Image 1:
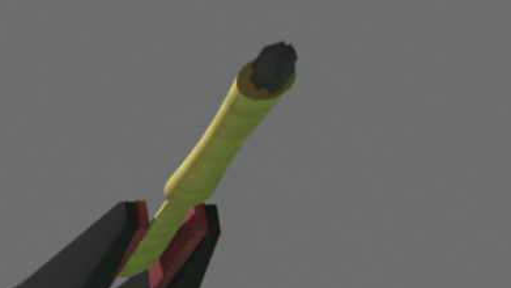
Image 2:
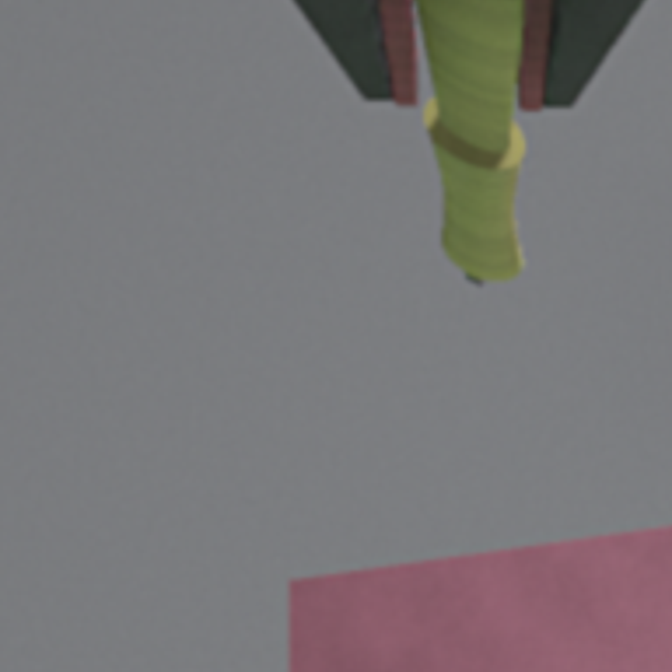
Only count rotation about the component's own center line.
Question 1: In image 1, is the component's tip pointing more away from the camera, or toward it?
toward

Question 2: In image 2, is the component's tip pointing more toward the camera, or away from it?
away

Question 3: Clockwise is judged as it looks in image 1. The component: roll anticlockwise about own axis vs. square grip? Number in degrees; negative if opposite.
27.5
